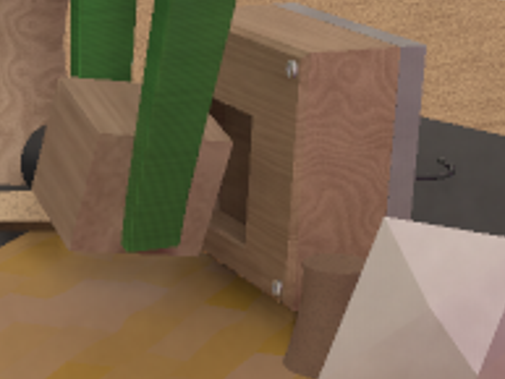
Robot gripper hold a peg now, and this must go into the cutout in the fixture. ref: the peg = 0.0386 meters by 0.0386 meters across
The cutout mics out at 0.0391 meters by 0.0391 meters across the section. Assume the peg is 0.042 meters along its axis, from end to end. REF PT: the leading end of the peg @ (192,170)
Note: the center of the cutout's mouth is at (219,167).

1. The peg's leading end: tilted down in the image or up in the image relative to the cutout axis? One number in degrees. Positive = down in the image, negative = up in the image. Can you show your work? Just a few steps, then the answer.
Leading end at (192,170)
30 mm back along its center line: (101,165)
If it were straight, that would be at (100,178)
The difference has a component of 13.1 px up in the image
At about 3.34 px/mm, that's 13.1 / 3.34 = 3.9 mm
Its back end leans asin(3.9 / 30) = 7° that way, so its leading end points down in the image
Answer: 7
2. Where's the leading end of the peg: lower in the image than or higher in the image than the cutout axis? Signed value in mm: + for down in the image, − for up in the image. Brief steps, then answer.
Leading end at (192,170), cutout at (219,167)
Gap along the axis ≈ 8.3 mm
Pushed straight in, it lands at (217,168)
Its miss has a component of 1.1 px down in the image
Scale that way ≈ 3.27 px/mm
Offset = 1.1 / 3.27 = 0.3 mm
Answer: 0.3
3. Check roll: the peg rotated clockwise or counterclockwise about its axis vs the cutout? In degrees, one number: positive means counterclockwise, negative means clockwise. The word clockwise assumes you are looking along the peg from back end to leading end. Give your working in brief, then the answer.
Across its leading end, its midline runs from (176,225) to (209,113)
Matched to the cutout, that would run from (181,231) to (203,108)
So it's rolled about 14° clockwise
Answer: -14
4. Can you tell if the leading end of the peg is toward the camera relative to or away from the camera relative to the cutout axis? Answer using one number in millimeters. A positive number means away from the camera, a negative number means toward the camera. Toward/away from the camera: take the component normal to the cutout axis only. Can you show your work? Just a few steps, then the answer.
Leading end at (192,170), cutout at (219,167)
Gap along the axis ≈ 8.3 mm
Pushed straight in, it lands at (217,168)
Its miss has a component of 2.0 px away from the camera
Scale that way ≈ 1.39 px/mm
Offset = 2.0 / 1.39 = 1.4 mm
Answer: 1.4
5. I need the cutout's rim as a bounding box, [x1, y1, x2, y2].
[189, 91, 250, 246]
